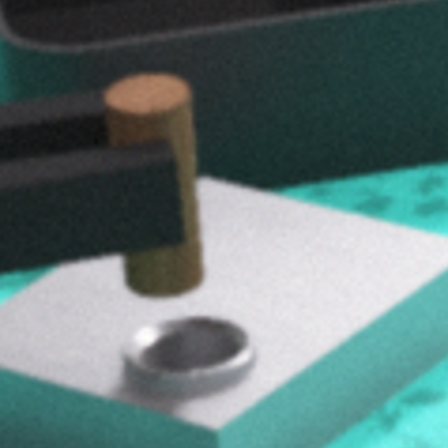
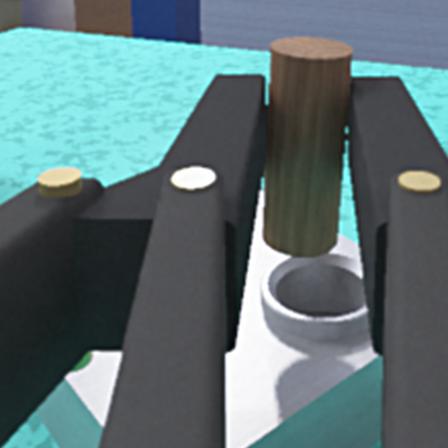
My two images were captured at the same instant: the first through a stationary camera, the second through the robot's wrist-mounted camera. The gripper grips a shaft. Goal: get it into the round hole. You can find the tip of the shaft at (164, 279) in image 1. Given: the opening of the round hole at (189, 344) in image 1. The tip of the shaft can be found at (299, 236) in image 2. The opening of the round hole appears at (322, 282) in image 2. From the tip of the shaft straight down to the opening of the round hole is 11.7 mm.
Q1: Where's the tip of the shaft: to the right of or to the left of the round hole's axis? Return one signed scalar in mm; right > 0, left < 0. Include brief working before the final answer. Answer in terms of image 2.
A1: Tip at (299, 236), round hole at (322, 282)
Gap along the axis ≈ 11.7 mm
Pushed straight in, it lands at (299, 290)
Its miss has a component of 22.6 px left
Scale that way ≈ 5.04 px/mm
Offset = 22.6 / 5.04 = 4.5 mm
=> -4.5
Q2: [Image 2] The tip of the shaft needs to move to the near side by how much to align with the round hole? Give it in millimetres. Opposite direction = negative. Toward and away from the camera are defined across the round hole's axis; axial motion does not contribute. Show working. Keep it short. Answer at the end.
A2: Image 2: tip at (299, 236), round hole at (322, 282)
Image 1: tip at (164, 279), round hole at (189, 344)
Let g be the gap along the axis, d the offset away from image 2's camera, and s the offset to the right in image 2
s ≈ -4.5 mm
In image 2 it looks 8.2 mm out along the axis: 0.83 g + 0.56 d + 0.01 s = 8.2
In image 1 it looks -3.2 mm across the axis (right is positive): 0.99 d + 0.12 s = -3.2
Solving: g = 11.7 mm, d = -2.7 mm
=> -2.7
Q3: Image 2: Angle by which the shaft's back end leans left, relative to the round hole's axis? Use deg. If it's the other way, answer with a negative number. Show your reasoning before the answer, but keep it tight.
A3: Tip at (299, 236)
30 mm back along its center line: (309, 88)
If it were straight, that would be at (301, 88)
The difference has a component of 8.2 px right
At about 5.47 px/mm, that's 8.2 / 5.47 = 1.5 mm
Its back end leans asin(1.5 / 30) = 3° that way, so its tip points left
=> -3
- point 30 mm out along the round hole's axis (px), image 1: (173, 196)
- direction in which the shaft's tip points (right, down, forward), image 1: [0.04, 0.82, 0.56]
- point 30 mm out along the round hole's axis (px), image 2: (324, 142)
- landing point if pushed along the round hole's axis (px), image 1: (170, 335)
